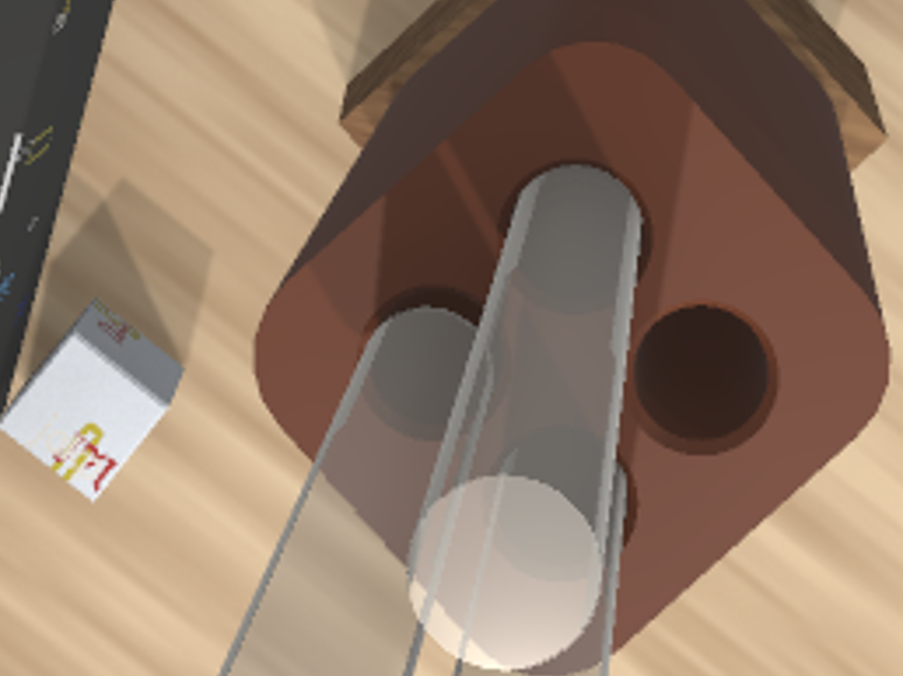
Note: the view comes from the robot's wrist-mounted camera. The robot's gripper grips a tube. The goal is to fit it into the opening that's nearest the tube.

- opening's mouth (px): (434, 363)
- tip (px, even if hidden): (428, 369)
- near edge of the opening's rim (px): (456, 299)
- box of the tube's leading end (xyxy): [369, 310, 487, 428]
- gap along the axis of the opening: 4.3 mm
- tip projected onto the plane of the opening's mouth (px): (434, 351)
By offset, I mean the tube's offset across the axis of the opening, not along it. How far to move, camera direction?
1.3 mm away from the camera.
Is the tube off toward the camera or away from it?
toward
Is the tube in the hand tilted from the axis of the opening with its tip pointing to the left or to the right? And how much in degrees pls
0 deg
